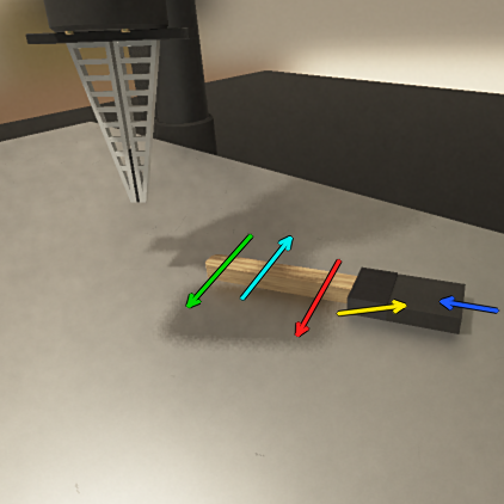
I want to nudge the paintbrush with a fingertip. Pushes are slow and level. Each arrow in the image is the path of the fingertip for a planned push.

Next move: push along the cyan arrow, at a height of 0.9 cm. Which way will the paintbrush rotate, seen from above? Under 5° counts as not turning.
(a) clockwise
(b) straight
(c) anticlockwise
a
